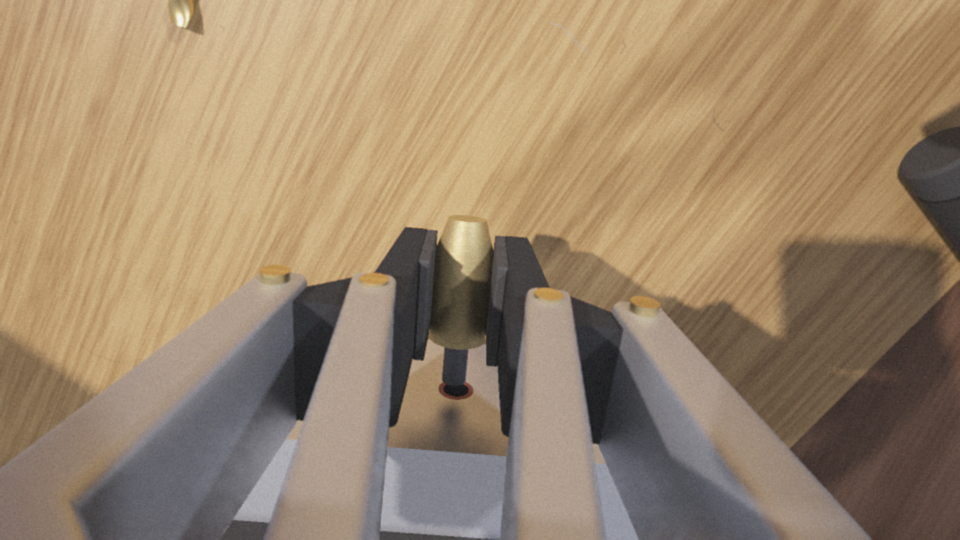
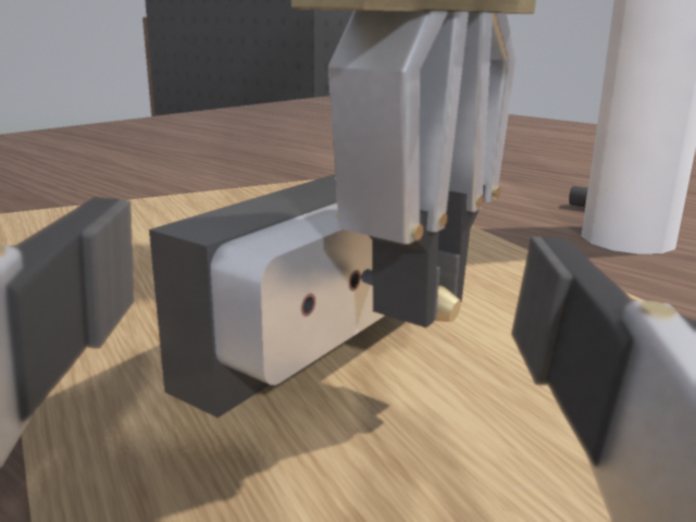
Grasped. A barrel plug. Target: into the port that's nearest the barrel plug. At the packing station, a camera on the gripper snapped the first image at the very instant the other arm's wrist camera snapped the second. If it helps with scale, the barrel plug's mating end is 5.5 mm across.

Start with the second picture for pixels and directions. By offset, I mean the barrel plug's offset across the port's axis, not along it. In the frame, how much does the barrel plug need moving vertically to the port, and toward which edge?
3 mm, toward the bottom edge

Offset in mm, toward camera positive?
1 mm

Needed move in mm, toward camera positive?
-1 mm

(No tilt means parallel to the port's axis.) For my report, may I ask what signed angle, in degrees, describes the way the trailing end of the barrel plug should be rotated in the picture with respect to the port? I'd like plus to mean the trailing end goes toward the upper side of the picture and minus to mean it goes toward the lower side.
+6°

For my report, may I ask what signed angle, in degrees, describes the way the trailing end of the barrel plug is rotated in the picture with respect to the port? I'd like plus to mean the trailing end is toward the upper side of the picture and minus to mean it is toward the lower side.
-6°

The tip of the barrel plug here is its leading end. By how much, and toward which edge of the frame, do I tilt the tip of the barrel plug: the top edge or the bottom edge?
6° toward the bottom edge

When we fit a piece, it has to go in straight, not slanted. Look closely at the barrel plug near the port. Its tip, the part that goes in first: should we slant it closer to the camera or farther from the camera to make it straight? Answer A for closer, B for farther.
B

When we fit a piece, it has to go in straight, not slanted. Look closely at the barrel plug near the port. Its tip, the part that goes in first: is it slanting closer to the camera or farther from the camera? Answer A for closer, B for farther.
A
